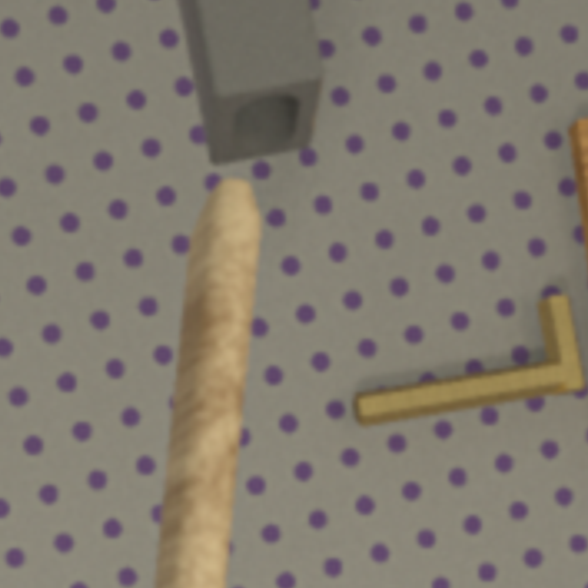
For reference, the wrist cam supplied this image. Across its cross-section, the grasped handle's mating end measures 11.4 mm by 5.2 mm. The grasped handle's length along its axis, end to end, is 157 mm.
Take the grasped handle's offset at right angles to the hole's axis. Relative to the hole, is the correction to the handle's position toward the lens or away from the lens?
Toward the lens
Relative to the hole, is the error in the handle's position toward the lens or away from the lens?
Away from the lens
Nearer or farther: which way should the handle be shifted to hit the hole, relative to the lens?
Nearer
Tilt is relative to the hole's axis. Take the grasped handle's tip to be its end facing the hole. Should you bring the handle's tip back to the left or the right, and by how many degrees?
The left, 17°
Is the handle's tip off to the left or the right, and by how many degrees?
The right, 17°
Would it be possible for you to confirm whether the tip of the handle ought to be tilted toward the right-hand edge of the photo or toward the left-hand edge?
It ought to be tilted toward the left-hand edge.
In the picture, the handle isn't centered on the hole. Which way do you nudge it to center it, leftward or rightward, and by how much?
Rightward, 4.8 mm
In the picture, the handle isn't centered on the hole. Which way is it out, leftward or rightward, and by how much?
Leftward, 4.8 mm
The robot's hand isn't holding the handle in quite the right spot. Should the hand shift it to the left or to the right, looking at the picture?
It should shift it to the right.
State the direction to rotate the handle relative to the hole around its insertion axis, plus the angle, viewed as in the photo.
counterclockwise, 17°
